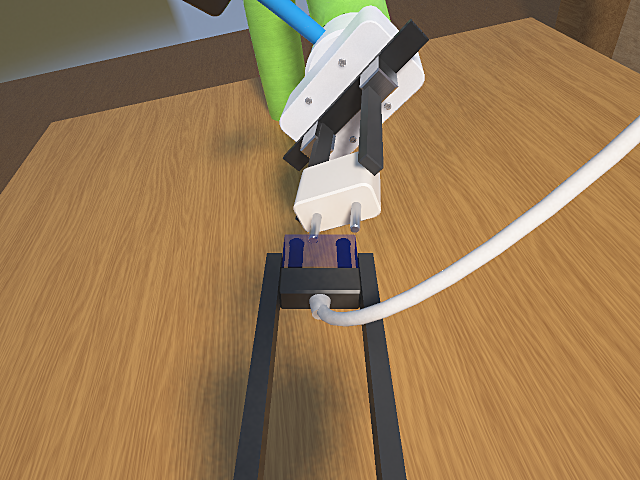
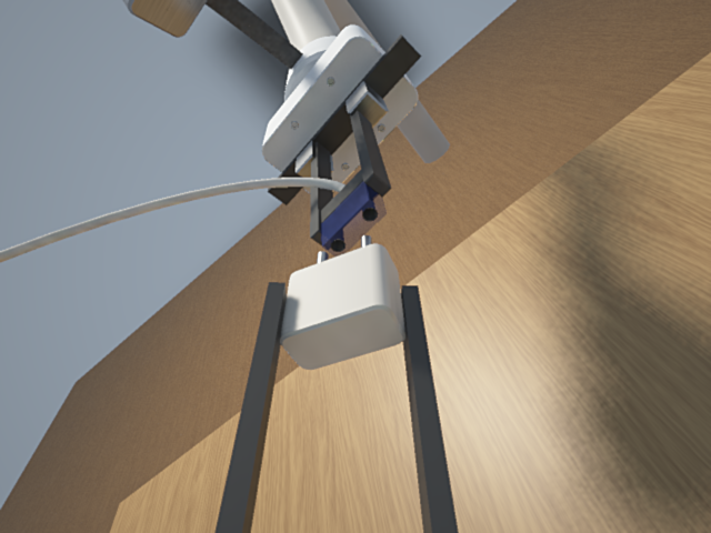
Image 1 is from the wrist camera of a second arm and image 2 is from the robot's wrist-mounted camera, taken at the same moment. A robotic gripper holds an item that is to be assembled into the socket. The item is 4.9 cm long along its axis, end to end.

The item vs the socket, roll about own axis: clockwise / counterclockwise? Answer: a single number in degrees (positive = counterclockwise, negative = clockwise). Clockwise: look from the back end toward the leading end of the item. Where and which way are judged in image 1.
-23

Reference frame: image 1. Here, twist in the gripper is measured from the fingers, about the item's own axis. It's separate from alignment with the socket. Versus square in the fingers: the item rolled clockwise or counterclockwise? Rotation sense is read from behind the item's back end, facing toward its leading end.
counterclockwise

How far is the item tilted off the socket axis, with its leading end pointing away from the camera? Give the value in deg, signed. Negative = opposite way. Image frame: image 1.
0

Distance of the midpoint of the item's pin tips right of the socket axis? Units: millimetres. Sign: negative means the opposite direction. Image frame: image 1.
5.7

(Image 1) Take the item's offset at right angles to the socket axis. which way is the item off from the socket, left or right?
right

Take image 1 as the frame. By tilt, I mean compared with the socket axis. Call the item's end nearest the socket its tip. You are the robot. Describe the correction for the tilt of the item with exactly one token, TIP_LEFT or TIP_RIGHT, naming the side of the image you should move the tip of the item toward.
TIP_RIGHT

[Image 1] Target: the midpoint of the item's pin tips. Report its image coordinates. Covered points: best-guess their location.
[333, 235]

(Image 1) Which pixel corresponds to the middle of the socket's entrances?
[319, 243]

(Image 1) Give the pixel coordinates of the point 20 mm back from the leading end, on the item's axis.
[336, 207]

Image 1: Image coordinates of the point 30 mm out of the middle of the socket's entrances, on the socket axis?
[319, 201]

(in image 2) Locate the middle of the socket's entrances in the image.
[353, 230]

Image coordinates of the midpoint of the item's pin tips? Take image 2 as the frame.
[344, 246]

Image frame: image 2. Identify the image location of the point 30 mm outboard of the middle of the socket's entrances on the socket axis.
[359, 275]

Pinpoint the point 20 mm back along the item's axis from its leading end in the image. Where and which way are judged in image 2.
[343, 280]

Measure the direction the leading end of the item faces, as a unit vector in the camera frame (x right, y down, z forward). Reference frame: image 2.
[0.00, -0.64, 0.77]

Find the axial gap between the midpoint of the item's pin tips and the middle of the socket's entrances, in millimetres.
5.4

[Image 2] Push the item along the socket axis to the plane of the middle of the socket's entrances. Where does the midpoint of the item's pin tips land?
[343, 239]

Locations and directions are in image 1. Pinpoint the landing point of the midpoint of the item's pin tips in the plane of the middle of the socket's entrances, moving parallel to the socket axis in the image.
[334, 243]

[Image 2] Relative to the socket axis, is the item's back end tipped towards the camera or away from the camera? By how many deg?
4 degrees away
